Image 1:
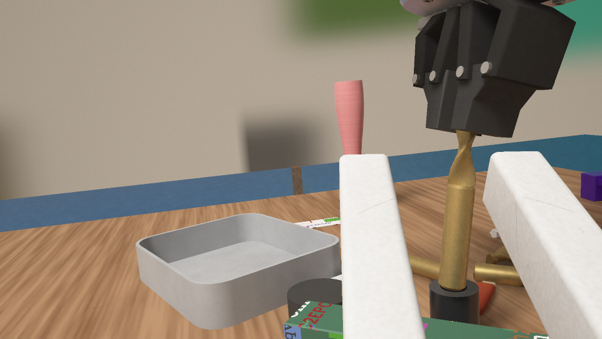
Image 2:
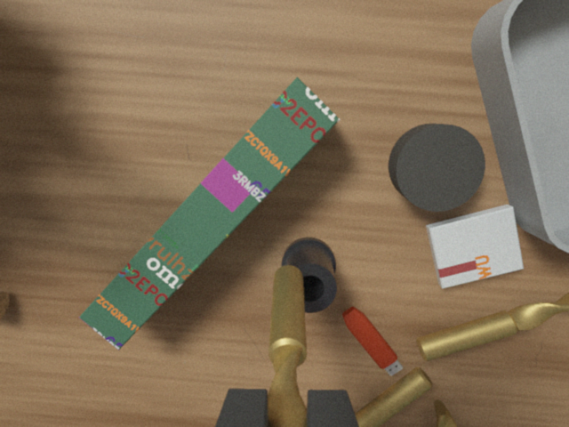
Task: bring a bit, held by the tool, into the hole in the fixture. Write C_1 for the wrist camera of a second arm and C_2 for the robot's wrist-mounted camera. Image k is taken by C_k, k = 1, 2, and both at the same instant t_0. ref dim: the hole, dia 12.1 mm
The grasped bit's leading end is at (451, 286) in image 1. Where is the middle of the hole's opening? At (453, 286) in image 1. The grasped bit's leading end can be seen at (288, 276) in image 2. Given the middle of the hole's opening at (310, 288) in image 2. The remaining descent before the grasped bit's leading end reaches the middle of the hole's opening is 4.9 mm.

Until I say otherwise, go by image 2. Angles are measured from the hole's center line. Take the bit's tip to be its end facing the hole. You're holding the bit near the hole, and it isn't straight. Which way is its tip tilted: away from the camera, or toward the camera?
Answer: toward

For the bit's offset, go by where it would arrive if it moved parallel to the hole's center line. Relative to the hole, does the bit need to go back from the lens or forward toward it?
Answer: Back from the lens, 7 mm.

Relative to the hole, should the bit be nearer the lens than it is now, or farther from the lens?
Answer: Farther

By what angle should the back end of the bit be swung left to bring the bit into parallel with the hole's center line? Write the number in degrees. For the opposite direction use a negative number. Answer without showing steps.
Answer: +1.2

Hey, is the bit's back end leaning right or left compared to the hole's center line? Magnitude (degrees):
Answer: Right, 1.2°
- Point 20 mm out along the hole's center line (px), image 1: (452, 246)
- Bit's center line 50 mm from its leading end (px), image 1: (462, 175)
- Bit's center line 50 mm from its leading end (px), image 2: (287, 366)
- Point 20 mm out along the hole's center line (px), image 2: (311, 310)
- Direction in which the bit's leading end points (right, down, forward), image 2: [0.01, -0.37, 0.93]
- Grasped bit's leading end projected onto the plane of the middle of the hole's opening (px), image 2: (288, 271)
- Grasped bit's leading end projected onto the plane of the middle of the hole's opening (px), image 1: (451, 297)
